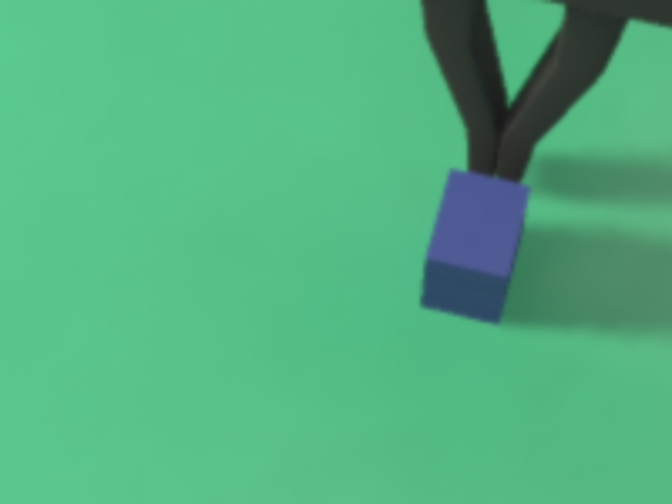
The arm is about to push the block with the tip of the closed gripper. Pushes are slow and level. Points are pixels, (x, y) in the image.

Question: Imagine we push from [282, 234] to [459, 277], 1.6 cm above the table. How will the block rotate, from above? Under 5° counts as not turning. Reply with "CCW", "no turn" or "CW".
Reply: CCW
